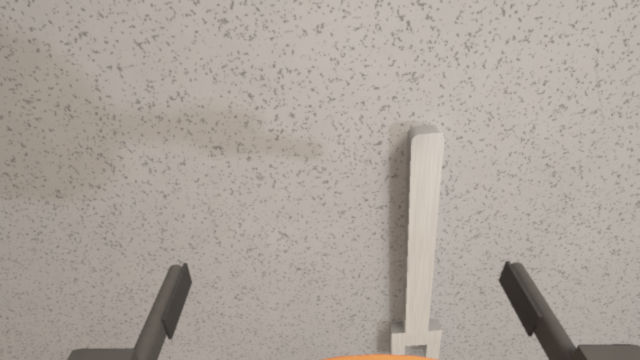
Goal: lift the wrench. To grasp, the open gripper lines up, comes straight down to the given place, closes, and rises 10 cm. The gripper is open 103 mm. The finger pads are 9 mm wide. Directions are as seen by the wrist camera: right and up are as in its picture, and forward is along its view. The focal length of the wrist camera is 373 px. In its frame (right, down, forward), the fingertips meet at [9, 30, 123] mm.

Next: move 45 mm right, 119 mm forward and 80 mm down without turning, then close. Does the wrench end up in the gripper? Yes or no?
Yes
